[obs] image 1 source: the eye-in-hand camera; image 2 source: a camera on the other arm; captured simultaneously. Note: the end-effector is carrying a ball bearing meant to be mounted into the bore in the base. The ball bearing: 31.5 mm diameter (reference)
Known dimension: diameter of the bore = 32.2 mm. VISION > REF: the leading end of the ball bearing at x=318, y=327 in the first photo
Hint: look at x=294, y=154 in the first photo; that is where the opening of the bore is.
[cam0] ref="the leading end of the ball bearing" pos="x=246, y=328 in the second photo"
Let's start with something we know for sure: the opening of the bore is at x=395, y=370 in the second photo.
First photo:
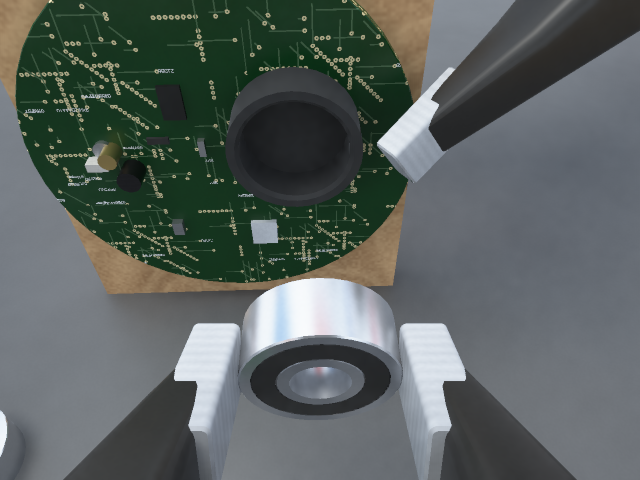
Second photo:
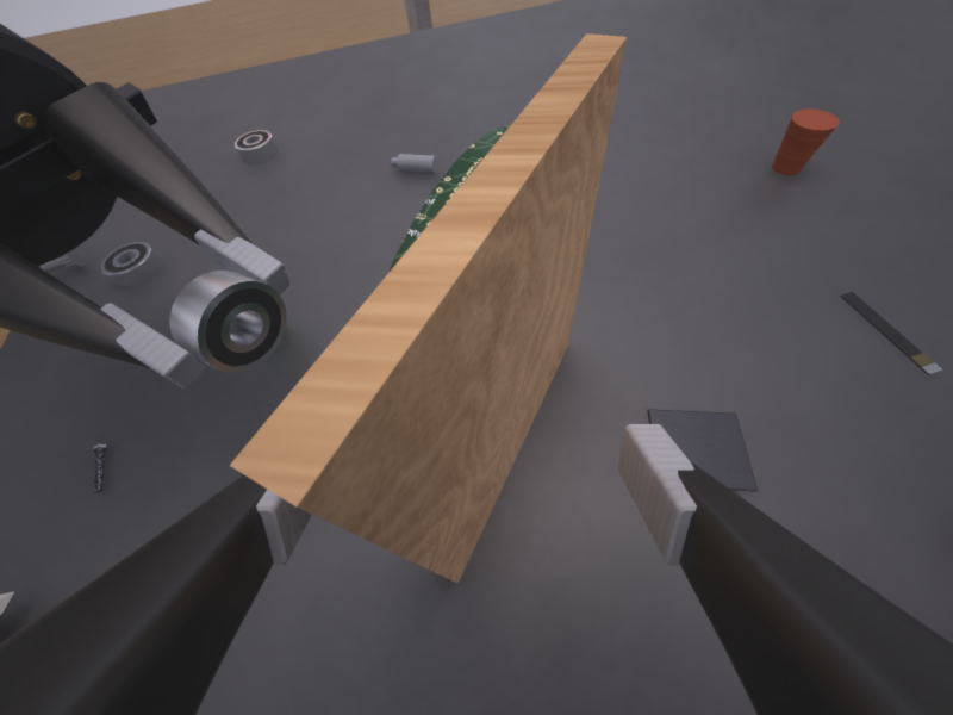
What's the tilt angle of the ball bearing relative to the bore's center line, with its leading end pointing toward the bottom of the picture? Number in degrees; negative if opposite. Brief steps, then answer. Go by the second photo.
Leading end at x=246, y=328
10 mm back along its center line: x=226, y=318
If it were straight, that would be at x=226, y=318
The difference has a component of 0.0 px toward the top of the picture
At about 3.02 px/mm, that's 0.0 / 3.02 = 0.0 mm
Its tail end leans asin(0.0 / 10) = 0° that way
=> 0
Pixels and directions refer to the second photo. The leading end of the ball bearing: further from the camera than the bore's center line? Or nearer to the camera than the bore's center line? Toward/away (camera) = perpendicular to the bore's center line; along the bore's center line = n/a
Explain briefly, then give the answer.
The second photo: leading end at x=246, y=328, bore at x=395, y=370
The first photo: leading end at x=318, y=327, bore at x=294, y=154
Let g be the gap along the axis, d the offset away from the second photo's camera, and s the offset downward in the second photo
s ≈ 6.3 mm
In the second photo it looks 49.7 mm out along the axis: 0.88 g - 0.47 d + 0.02 s = 49.7
In the first photo it looks 35.6 mm out along the axis: 0.57 g + 0.79 d + 0.23 s = 35.6
Solving: g = 57.3 mm, d = 1.9 mm
=> further
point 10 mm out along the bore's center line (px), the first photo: x=294, y=175
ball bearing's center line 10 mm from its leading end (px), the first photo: x=320, y=369
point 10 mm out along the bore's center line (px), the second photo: x=367, y=358
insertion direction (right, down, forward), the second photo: [0.89, 0.34, -0.31]
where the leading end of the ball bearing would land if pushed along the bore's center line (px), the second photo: x=389, y=392
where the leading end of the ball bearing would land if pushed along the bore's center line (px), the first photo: x=313, y=165
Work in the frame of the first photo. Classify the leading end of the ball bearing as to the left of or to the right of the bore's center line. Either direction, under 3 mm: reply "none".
right
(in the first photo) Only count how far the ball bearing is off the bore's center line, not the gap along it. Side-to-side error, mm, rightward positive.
5.4 mm
